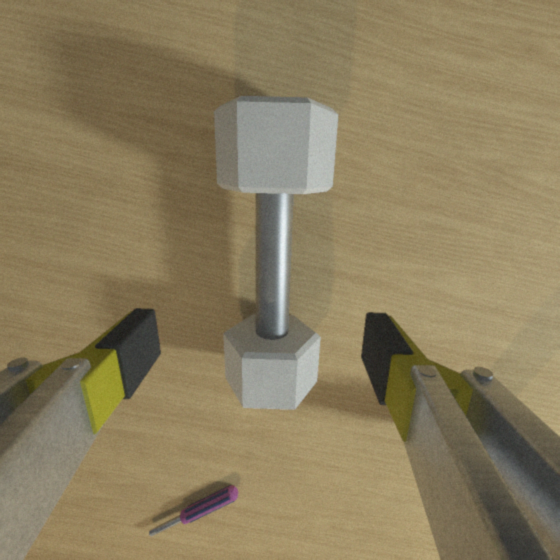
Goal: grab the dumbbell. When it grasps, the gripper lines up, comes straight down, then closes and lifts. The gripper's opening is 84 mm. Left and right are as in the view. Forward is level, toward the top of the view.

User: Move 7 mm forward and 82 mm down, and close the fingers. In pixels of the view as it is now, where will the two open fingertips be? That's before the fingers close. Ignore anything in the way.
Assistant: (206, 260) and (334, 262)

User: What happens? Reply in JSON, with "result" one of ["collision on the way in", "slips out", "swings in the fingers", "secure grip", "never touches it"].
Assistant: {"result": "slips out"}

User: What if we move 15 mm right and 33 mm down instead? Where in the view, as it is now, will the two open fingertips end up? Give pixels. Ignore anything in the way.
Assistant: (212, 299) and (376, 302)

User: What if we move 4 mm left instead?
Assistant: (149, 331) and (353, 335)
